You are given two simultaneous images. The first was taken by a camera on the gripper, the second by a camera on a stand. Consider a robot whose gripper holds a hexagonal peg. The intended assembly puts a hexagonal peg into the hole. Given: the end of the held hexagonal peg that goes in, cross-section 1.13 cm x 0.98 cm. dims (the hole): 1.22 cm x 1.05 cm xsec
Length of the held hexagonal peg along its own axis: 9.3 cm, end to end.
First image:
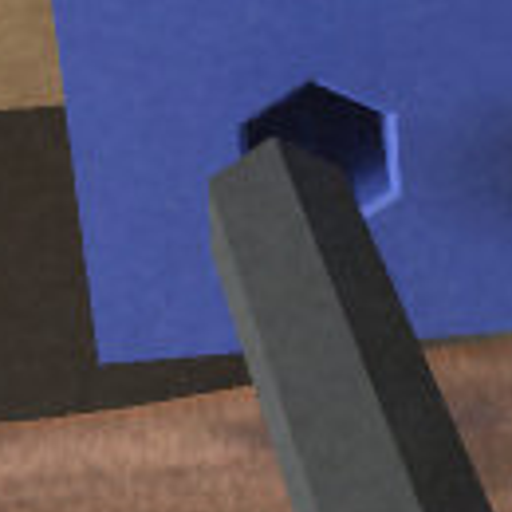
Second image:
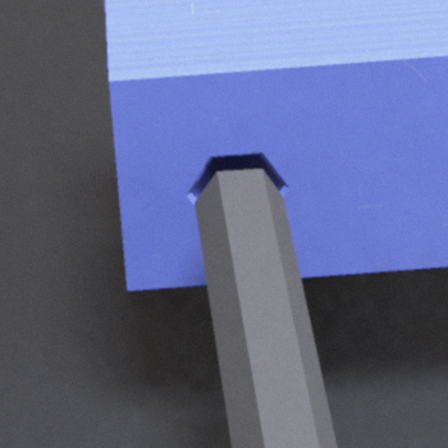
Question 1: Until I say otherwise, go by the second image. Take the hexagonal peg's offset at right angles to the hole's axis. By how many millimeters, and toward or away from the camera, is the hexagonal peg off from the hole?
3.6 mm toward the camera.
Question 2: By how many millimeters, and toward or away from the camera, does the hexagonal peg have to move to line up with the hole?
3.6 mm away from the camera.
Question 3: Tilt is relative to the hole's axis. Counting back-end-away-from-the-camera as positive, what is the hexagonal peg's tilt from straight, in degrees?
7 degrees
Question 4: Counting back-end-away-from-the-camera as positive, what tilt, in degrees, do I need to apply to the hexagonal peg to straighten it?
-7 degrees
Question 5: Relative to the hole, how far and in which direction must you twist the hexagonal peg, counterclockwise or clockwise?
Twist it 3° counterclockwise.
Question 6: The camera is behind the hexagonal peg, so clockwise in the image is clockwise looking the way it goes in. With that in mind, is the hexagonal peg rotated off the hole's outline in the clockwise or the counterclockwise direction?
It's rotated off in the clockwise direction.
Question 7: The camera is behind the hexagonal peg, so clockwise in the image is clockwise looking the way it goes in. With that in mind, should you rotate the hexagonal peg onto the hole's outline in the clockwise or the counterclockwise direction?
Rotate it in the counterclockwise direction.
